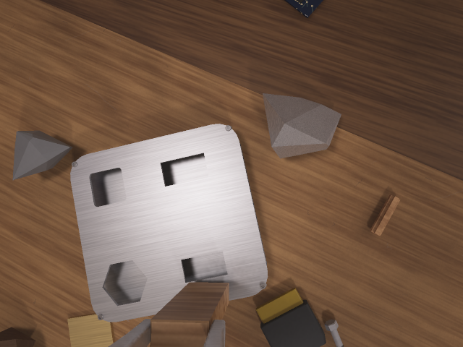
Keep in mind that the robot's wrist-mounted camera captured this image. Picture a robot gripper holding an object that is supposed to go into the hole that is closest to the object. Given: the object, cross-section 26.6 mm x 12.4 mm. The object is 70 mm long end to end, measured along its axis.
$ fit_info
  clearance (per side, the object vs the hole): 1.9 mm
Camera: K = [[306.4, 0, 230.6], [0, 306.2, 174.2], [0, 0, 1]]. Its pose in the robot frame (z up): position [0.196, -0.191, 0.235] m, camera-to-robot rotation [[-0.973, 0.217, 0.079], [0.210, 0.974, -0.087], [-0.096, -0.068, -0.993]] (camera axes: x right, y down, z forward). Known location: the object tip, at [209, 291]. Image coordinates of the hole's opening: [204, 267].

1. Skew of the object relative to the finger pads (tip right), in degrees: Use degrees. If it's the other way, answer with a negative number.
2

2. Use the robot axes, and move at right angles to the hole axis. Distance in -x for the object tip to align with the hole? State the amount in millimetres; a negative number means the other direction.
-2.0

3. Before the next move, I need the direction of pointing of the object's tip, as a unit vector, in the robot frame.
[-0.01, 0.04, -1.00]

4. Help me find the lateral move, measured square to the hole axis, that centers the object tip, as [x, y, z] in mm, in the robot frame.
[2.0, -14.9, 0.0]

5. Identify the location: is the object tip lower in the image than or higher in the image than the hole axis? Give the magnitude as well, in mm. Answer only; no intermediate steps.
lower, 14.1 mm

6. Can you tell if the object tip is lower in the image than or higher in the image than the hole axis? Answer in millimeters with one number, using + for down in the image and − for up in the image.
14.1

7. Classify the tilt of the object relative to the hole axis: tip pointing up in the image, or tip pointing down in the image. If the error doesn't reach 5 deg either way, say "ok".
ok

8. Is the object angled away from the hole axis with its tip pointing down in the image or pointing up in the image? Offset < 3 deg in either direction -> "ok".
ok

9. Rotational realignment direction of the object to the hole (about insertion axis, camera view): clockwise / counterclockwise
counterclockwise
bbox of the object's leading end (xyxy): [190, 283, 228, 300]
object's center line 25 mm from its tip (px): [201, 303]
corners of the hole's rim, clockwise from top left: [180, 259], [222, 251], [227, 274], [185, 282]
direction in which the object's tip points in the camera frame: [0.12, 0.10, 0.99]
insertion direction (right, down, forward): [0.10, 0.07, 0.99]
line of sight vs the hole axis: 16 deg
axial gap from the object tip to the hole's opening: 8.4 mm
